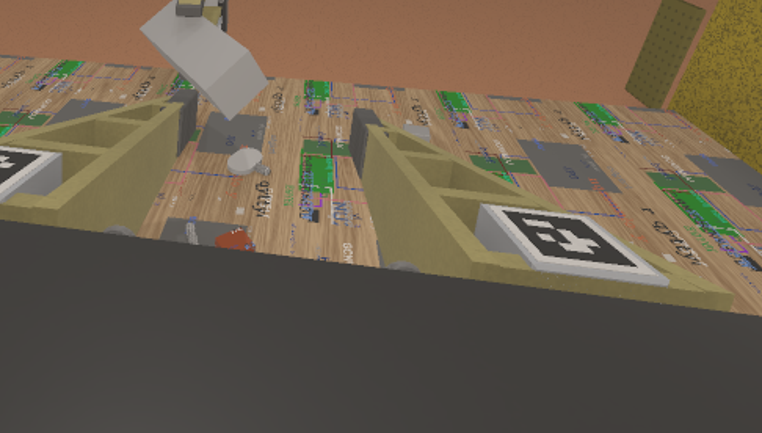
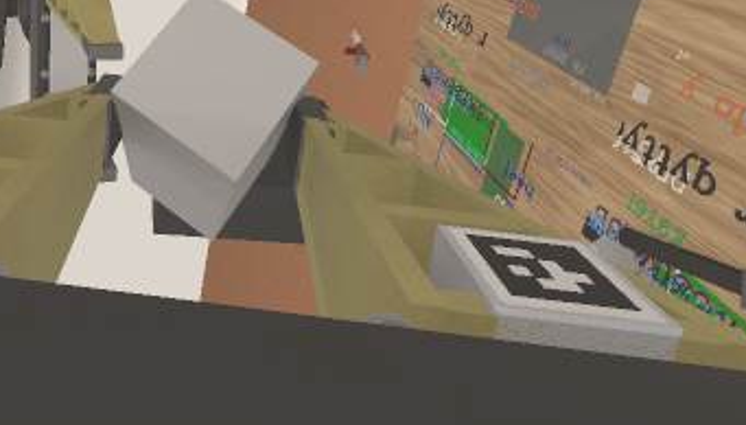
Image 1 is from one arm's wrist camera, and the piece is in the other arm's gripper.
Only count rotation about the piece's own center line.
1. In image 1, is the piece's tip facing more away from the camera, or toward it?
Toward
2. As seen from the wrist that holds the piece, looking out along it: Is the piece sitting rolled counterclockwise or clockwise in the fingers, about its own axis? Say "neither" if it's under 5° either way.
Clockwise
